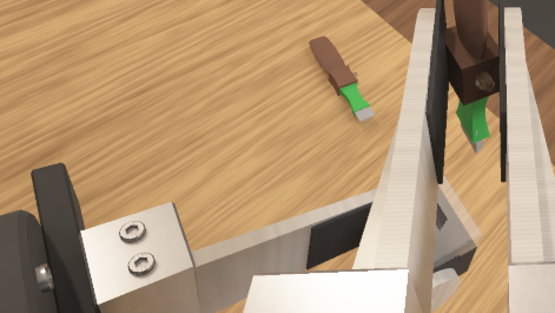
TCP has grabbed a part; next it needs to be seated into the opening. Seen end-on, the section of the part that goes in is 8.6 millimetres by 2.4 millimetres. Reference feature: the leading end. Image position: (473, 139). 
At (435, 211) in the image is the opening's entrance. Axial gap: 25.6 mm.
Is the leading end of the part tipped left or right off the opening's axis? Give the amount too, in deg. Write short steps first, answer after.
Leading end at (473, 139)
30 mm back along its center line: (470, 51)
If it were straight, that would be at (501, 51)
The difference has a component of 29.0 px left
At about 5.1 px/mm, that's 29.0 / 5.1 = 5.7 mm
Its rear end leans asin(5.7 / 30) = 11° that way, so its leading end points right
Answer: 11° right

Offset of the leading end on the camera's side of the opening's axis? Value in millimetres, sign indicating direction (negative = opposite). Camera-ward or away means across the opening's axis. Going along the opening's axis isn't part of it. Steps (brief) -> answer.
Leading end at (473, 139), opening at (435, 211)
Gap along the axis ≈ 25.6 mm
Pushed straight in, it lands at (455, 194)
Its miss has a component of 21.5 px away from the camera
Scale that way ≈ 3.45 px/mm
Offset = 21.5 / 3.45 = 6.2 mm
Answer: -6.2

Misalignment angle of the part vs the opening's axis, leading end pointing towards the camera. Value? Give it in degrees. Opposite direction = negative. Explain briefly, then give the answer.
If it were straight, the part would be seen about 37° from end-on
It's seen about 34° from end-on
Its rear end leans 37 - 34 = 3° towards the camera, so its leading end points away from the camera
Answer: -3

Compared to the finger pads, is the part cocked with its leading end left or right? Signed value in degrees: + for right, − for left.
-1
